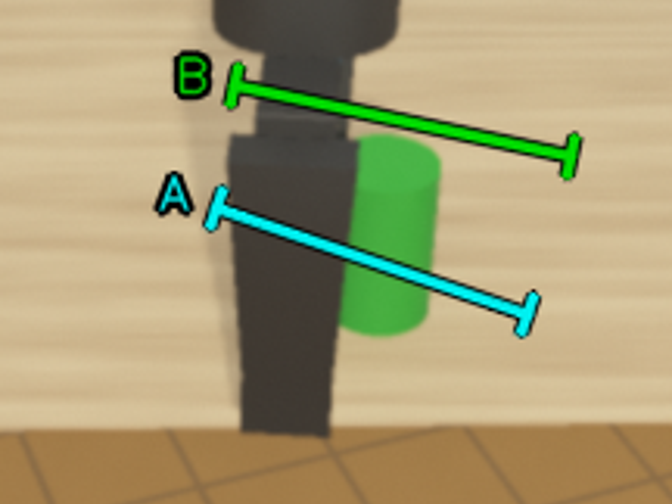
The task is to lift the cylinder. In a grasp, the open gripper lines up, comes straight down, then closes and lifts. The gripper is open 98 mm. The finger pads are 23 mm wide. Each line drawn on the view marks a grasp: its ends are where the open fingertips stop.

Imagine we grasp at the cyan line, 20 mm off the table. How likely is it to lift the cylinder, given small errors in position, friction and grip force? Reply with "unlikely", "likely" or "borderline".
likely
